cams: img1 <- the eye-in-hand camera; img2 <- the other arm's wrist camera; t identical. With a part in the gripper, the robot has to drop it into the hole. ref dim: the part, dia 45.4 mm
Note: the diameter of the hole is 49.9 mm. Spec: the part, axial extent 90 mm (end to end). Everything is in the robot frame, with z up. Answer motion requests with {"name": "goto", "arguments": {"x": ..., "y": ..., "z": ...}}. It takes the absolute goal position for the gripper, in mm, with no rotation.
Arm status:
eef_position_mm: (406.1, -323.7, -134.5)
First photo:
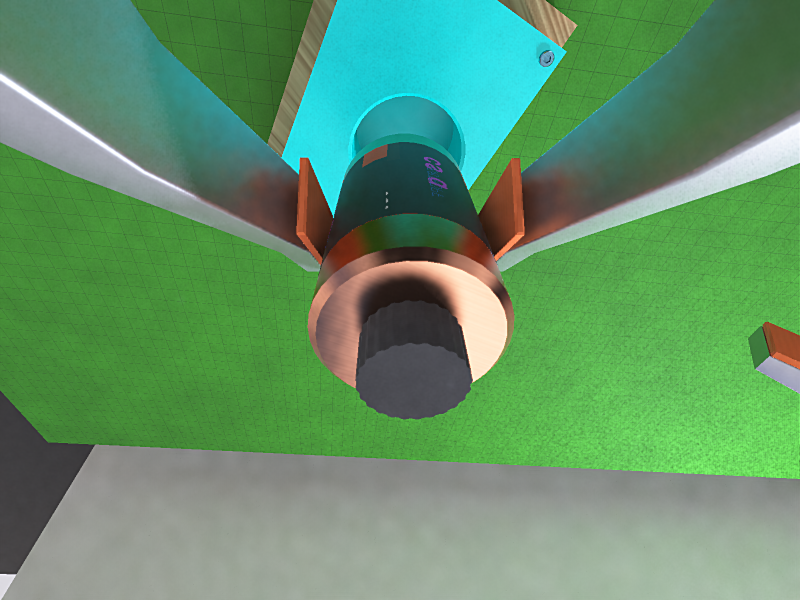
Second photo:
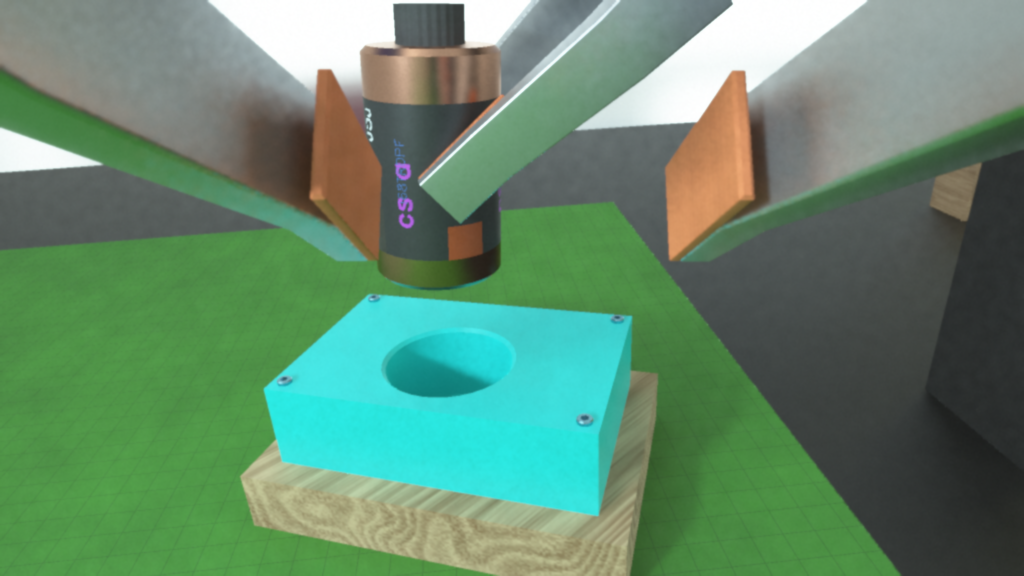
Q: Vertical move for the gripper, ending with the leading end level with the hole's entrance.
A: {"name": "goto", "arguments": {"x": 406.1, "y": -323.7, "z": -172.5}}
